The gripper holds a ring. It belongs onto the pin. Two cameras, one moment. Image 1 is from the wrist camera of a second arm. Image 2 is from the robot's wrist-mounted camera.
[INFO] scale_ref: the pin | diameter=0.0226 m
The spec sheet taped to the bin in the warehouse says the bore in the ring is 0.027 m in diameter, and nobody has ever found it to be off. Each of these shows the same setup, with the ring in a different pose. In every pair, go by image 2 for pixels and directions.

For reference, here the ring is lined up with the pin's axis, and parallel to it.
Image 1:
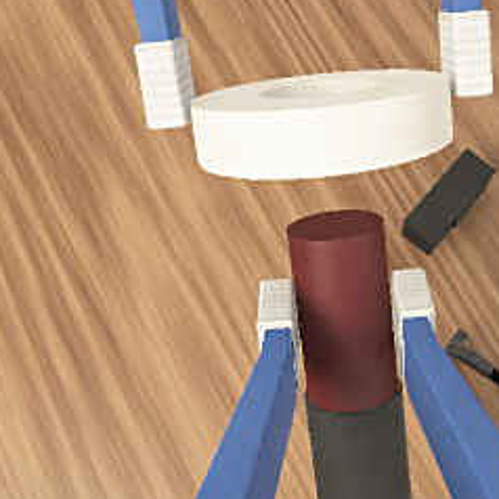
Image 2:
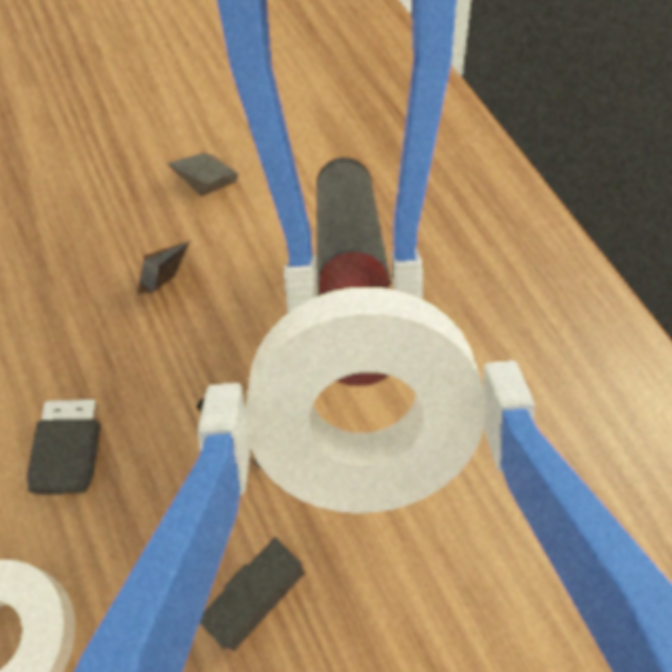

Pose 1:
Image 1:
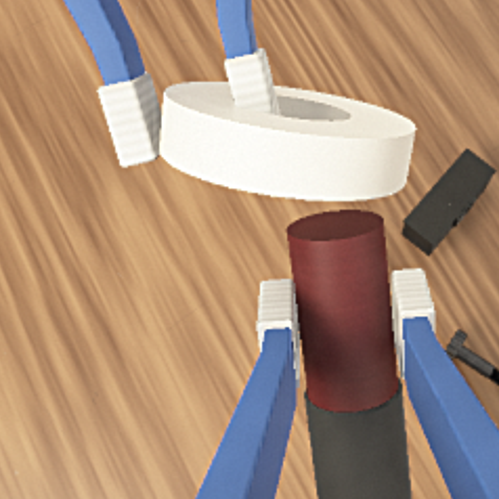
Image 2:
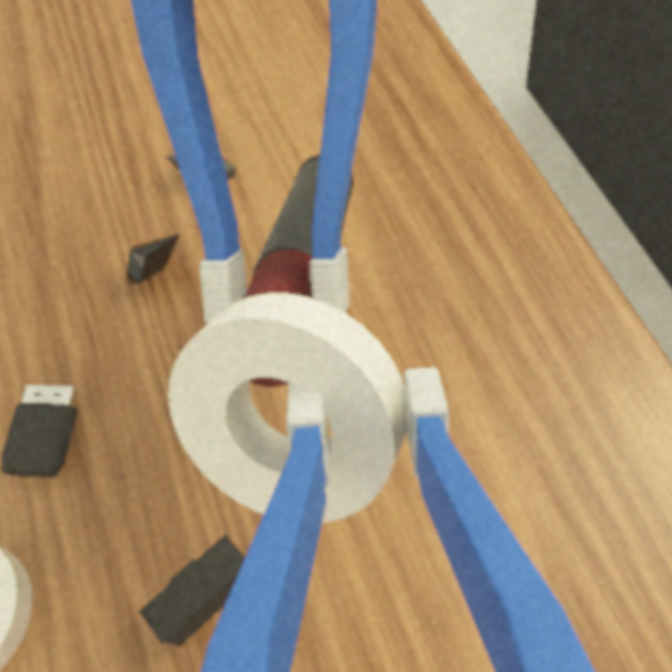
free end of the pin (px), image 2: [267, 351]
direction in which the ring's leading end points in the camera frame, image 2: [0.28, -0.43, 0.86]

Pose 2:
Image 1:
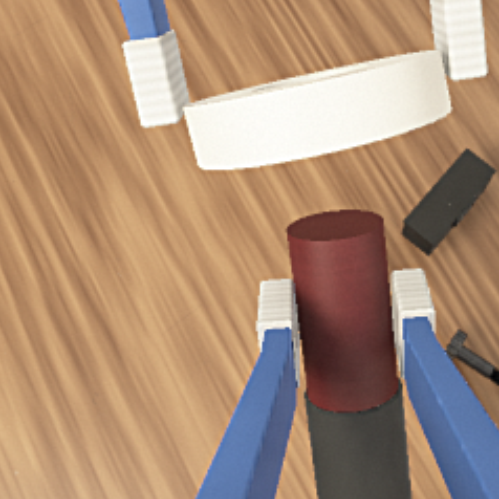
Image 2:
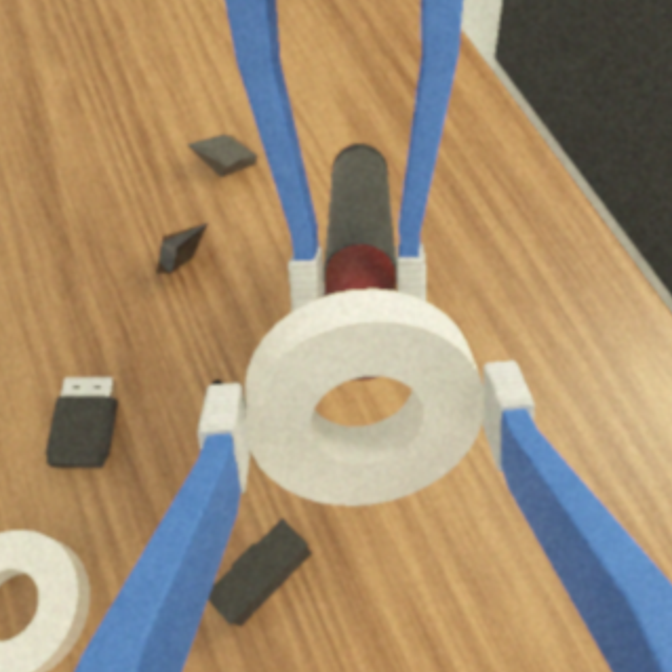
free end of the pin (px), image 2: [361, 346]
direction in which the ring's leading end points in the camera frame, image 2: [-0.15, -0.55, 0.83]
